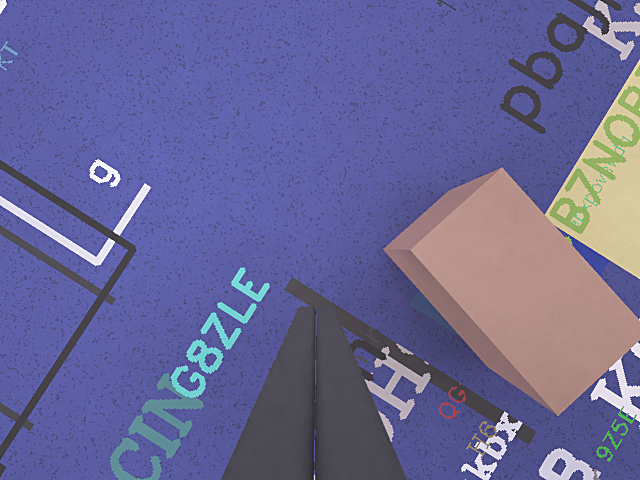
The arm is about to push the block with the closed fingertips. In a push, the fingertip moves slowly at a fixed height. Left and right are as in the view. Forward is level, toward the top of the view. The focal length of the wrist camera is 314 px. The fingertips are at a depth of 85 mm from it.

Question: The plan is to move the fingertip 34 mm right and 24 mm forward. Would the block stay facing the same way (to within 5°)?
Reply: No.

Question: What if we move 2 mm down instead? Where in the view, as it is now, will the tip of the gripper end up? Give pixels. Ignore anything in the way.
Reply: (316, 323)
